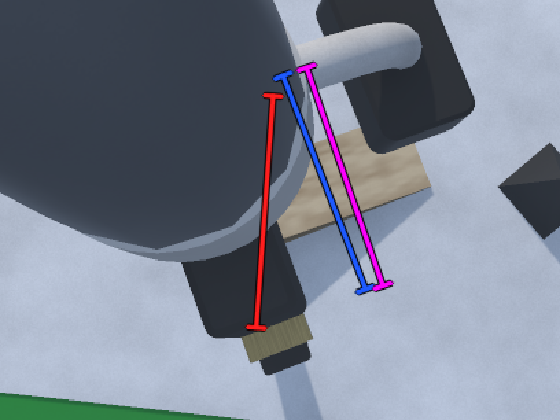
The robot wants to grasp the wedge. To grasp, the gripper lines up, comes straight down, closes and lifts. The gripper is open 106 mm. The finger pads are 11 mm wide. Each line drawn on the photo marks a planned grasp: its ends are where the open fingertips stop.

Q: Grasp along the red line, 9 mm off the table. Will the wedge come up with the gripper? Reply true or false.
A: false
